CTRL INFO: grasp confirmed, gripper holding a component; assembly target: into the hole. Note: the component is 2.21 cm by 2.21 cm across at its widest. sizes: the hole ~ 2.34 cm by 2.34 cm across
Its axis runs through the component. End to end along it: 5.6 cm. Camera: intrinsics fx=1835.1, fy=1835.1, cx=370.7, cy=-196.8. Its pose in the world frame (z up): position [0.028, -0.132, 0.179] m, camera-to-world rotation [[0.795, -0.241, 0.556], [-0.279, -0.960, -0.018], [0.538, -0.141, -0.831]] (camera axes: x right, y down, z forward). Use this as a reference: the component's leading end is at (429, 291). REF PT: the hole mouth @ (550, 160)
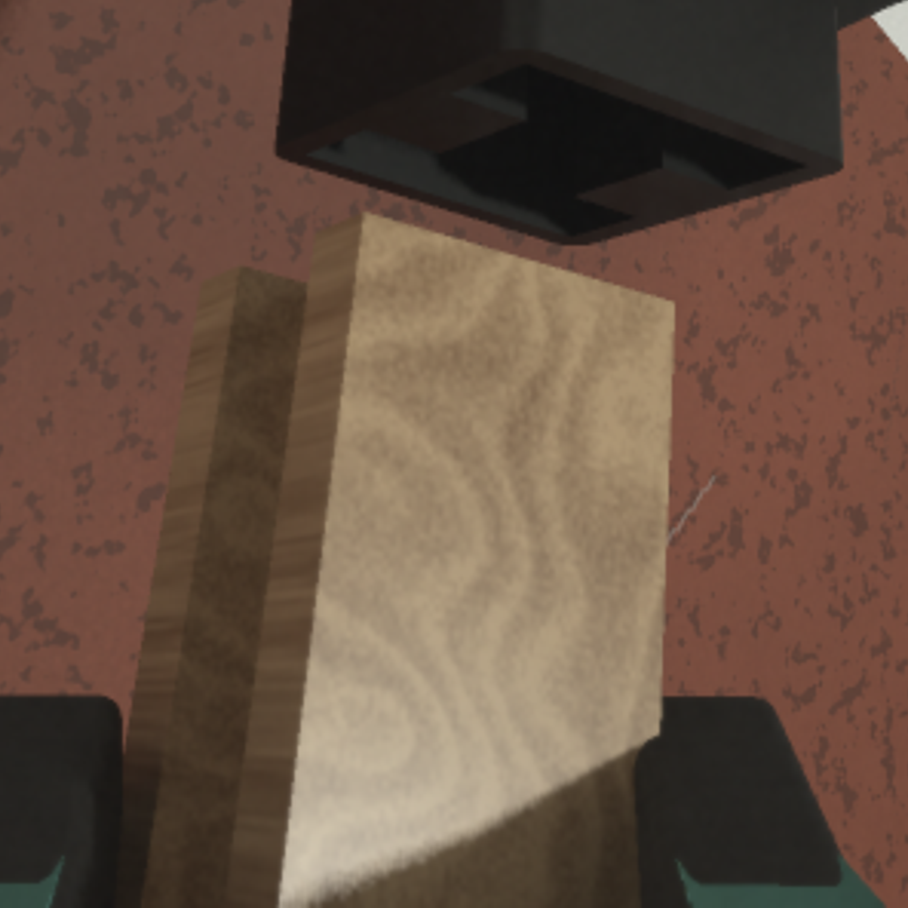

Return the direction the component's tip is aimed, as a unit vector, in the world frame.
[0.58, 0.78, -0.23]
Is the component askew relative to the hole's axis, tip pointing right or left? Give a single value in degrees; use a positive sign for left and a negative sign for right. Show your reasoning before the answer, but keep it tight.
Tip at (429, 291)
30 mm back along its center line: (374, 824)
If it were straight, that would be at (392, 826)
The difference has a component of 18.2 px left
At about 17.93 px/mm, that's 18.2 / 17.93 = 1.0 mm
Its back end leans asin(1.0 / 30) = 2° that way, so its tip points right
Answer: -2
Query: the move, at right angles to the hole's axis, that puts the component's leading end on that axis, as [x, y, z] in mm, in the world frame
[5.3, -2.1, 4.8]
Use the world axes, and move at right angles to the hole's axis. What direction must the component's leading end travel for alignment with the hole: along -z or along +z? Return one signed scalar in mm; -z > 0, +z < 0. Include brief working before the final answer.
Move right ≈ 7.4 mm, along [0.74, -0.33, 0.59]
Move farther from the camera ≈ -0.5 mm, along [0.39, -0.51, -0.77]
z: 7.4 × 0.59 + -0.5 × -0.77 = 4.8 mm
Answer: -4.8
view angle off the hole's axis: 71 degrees
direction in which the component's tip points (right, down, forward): [0.12, -0.86, 0.50]
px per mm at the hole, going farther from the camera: 5.1
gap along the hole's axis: 9.1 mm
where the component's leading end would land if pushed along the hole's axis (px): (438, 155)
